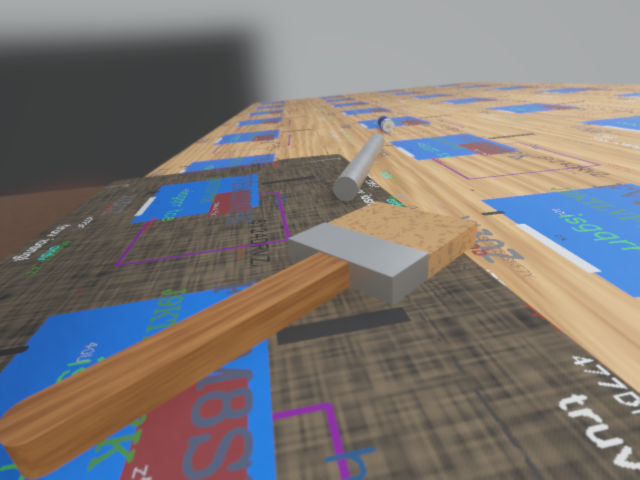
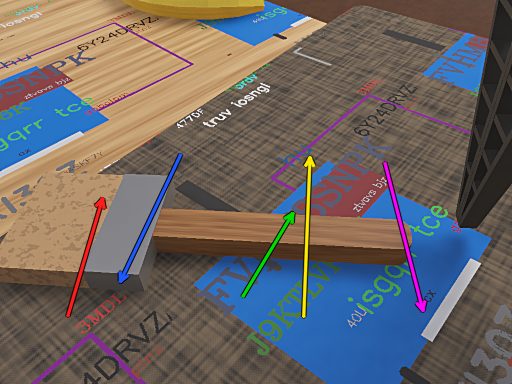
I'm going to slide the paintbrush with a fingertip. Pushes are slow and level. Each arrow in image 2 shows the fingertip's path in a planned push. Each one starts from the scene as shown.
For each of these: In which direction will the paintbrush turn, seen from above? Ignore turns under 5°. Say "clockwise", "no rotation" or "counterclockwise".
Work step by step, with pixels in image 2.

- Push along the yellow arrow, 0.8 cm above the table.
Center of mass: (156, 229)
Path: (303, 316) to (310, 157)
Looking along the push, its line passes 7.4 cm right of the center of mass.
Pushing on the right turns it counterclockwise.
Answer: counterclockwise

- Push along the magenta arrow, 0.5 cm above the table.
Center of mass: (156, 229)
Path: (385, 163) to (422, 310)
Looking along the push, its line passes 11.9 cm left of the center of mass.
Pushing on the left turns it clockwise.
Answer: clockwise

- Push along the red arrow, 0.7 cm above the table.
Center of mass: (156, 229)
Path: (67, 315) to (102, 199)
Looking along the push, its line passes 3.1 cm left of the center of mass.
Pushing on the left turns it clockwise.
Answer: clockwise
